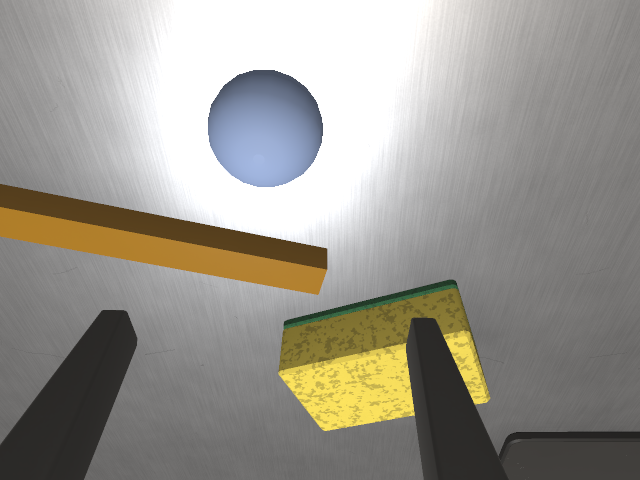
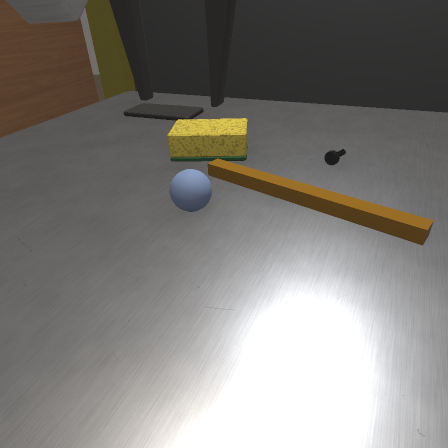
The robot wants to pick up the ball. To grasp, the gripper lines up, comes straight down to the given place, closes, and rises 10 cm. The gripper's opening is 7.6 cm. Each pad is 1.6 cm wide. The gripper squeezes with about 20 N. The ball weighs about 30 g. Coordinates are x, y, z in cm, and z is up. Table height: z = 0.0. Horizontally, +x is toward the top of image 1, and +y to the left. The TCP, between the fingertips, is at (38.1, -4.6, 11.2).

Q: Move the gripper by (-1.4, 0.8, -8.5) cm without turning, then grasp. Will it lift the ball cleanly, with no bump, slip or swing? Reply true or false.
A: false

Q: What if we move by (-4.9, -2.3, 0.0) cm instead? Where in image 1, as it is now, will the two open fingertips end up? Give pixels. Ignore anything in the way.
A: (236, 418) and (459, 425)

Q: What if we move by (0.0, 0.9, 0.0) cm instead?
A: (100, 324) and (376, 331)

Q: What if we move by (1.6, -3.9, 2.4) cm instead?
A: (257, 370) and (615, 380)

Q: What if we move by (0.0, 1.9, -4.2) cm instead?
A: (119, 228) and (339, 233)

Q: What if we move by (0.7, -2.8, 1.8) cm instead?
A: (215, 368) and (540, 377)

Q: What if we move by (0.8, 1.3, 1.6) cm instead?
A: (48, 356) and (366, 364)

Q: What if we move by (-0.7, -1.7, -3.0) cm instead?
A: (217, 269) and (446, 275)

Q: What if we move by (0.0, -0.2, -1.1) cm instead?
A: (152, 295) and (412, 301)
